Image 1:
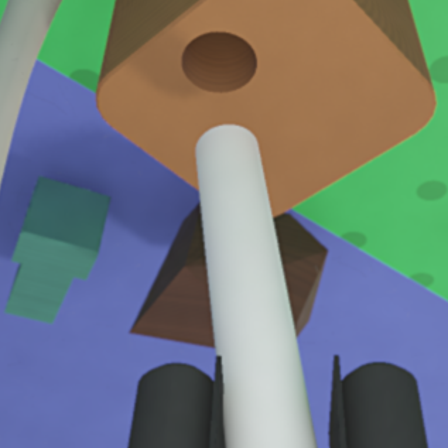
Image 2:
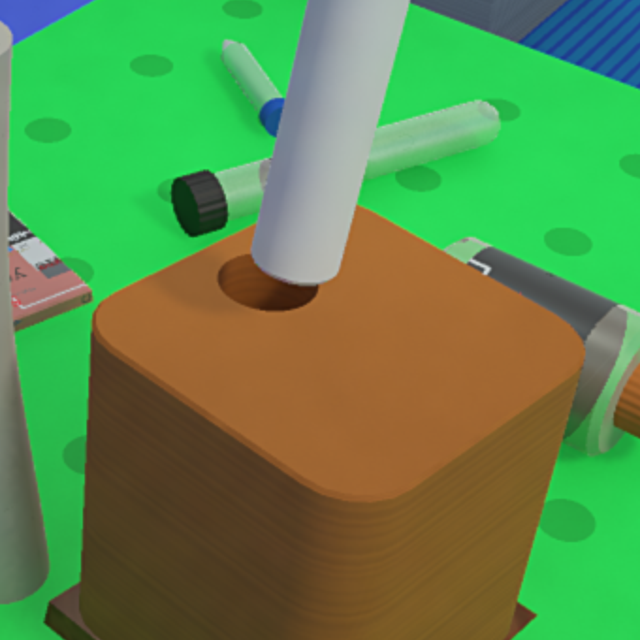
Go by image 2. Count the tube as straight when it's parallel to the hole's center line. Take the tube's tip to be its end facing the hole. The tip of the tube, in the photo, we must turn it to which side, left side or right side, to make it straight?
right
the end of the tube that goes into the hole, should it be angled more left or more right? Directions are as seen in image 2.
right
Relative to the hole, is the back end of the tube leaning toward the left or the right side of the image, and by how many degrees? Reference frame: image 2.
Toward the right side, 5 degrees
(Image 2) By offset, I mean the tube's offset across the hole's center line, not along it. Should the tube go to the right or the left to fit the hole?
It should go to the left.
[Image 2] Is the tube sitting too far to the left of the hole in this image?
No
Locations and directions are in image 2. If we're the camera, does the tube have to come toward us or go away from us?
away from us
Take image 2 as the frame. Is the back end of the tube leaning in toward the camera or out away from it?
away
